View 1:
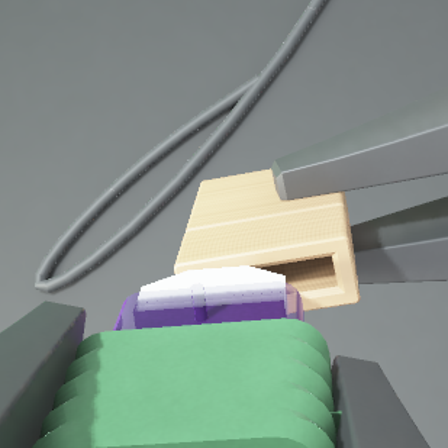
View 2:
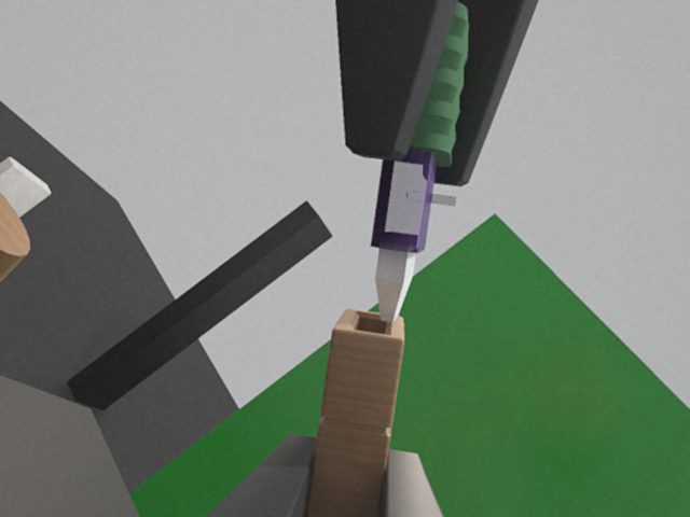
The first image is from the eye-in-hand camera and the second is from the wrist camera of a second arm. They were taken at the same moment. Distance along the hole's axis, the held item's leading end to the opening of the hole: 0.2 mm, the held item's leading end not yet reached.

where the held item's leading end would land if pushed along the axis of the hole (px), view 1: (218, 273)
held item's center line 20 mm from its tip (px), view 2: (403, 220)
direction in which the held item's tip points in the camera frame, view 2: [-0.14, 0.99, 0.05]

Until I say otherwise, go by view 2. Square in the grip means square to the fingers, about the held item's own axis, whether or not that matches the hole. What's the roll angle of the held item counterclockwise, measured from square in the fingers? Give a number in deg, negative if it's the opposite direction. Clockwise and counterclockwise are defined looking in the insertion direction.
+16
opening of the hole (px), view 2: (371, 321)
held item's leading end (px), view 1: (218, 274)
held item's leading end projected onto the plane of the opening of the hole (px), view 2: (389, 319)

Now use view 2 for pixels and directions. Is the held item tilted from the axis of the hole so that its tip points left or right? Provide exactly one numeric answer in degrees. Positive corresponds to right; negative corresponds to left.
0

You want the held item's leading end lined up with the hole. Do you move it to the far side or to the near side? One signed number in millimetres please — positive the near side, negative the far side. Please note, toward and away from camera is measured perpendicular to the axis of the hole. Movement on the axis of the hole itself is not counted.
+7.8

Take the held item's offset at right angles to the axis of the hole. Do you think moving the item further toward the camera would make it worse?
No
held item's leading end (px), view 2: (389, 318)
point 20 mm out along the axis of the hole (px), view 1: (261, 340)
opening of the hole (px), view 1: (266, 284)

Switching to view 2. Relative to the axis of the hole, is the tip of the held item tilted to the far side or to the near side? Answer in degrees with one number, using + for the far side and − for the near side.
0

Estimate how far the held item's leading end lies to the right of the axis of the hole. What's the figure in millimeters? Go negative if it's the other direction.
+3.4

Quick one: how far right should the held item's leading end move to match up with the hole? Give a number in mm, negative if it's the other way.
-3.4

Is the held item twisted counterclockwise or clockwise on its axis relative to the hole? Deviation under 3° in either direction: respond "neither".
clockwise
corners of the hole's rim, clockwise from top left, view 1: (195, 280), (332, 257), (338, 288), (202, 310)
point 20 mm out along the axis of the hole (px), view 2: (386, 218)
